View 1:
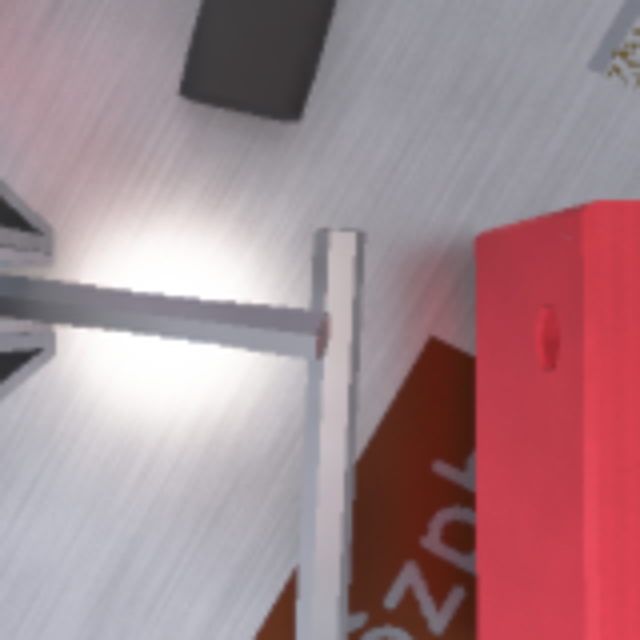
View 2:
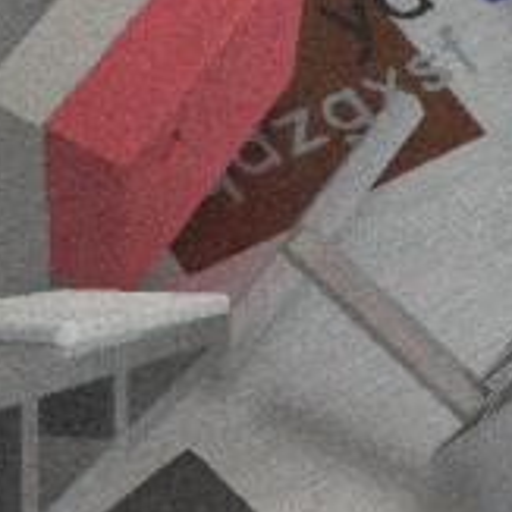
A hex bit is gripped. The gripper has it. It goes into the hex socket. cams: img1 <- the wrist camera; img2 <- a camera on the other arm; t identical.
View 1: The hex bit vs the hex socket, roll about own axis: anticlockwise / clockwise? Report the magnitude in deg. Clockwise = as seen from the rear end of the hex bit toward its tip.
Hard to tell from this view: somewhere between 22° clockwise and 7° anticlockwise. I'd look again from closer, or from another side.
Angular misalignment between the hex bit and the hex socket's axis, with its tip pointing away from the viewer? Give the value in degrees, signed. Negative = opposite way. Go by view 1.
-17
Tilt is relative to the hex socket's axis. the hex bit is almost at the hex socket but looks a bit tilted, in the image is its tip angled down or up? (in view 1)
its tip is angled down.
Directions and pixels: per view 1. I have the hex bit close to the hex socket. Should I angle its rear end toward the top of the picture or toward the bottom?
Bottom
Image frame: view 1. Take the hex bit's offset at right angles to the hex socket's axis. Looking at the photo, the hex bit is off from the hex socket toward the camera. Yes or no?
No
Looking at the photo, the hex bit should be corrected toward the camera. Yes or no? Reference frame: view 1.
Yes
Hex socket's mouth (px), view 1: [547, 338]
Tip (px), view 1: [325, 336]
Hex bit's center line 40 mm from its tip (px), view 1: [24, 298]
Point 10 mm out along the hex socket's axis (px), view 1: [449, 338]
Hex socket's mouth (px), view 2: [171, 148]
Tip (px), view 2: [293, 235]
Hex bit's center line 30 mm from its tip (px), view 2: [435, 368]
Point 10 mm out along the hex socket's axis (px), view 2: [227, 177]
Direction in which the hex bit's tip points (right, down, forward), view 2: [-0.72, -0.67, 0.17]
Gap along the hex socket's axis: 0.022 m
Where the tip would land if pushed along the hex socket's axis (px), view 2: [169, 171]
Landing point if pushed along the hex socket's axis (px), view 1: [530, 335]
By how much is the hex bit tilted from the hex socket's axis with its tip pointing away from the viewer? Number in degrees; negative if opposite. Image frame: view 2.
-10
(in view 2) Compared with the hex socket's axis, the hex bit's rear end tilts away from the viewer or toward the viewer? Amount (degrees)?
Away, 10°
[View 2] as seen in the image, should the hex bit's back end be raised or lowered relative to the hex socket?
it should be raised.
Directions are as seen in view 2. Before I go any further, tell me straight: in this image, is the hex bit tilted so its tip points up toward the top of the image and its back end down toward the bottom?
Yes
